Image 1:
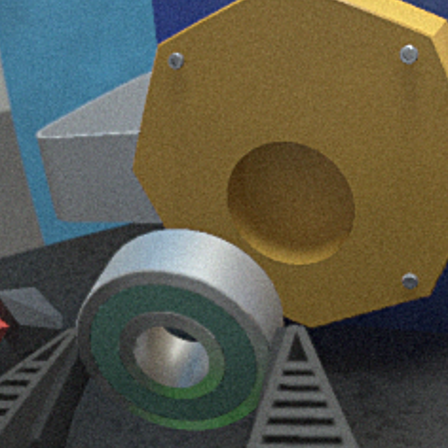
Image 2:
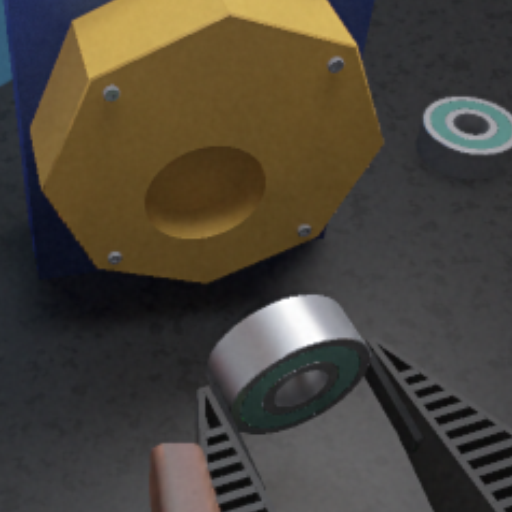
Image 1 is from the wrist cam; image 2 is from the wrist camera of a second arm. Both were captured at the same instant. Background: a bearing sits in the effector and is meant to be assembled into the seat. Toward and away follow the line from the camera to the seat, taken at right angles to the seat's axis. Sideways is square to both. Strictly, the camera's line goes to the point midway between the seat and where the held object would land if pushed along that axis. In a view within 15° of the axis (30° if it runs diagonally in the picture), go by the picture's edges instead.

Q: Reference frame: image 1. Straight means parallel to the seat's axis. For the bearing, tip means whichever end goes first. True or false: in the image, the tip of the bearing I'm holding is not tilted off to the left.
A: False
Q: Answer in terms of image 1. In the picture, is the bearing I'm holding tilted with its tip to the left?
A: Yes
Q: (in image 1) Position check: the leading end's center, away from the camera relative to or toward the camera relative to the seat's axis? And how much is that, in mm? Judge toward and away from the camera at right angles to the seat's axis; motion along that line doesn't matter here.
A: toward, 5.2 mm
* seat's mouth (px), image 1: (289, 205)
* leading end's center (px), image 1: (189, 313)
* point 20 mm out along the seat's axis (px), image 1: (265, 236)
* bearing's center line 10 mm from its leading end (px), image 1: (176, 344)
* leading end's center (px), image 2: (274, 345)
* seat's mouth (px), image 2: (205, 194)
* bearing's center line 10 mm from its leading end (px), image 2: (292, 376)
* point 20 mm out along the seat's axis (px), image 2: (222, 238)
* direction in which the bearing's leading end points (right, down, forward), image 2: [-0.33, -0.69, 0.64]
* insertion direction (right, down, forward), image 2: [-0.17, -0.70, 0.70]
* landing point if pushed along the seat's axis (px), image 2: (209, 180)
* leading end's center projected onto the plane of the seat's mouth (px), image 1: (290, 186)
